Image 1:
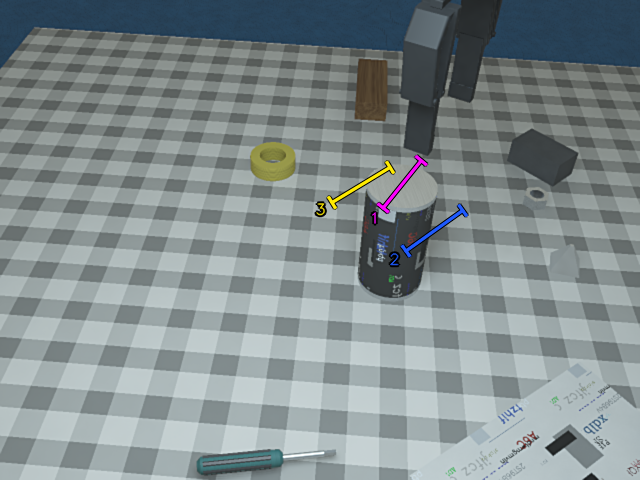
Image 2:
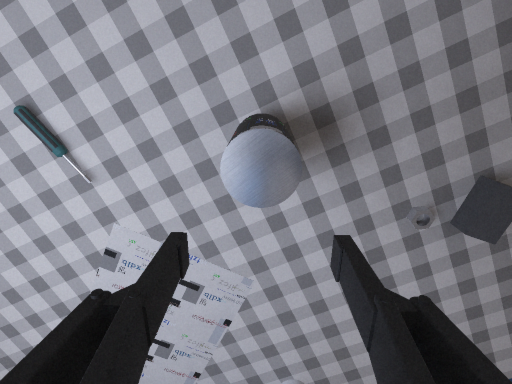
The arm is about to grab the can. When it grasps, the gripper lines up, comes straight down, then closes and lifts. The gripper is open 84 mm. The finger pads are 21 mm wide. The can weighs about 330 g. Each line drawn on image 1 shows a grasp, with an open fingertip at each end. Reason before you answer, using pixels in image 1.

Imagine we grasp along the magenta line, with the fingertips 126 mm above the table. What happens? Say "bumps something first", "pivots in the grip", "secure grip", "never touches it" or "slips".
Open fingertips: (383, 207) and (421, 160)
Way in: clear.
Between the pads: nothing. They close 4 mm short of it.
Answer: never touches it
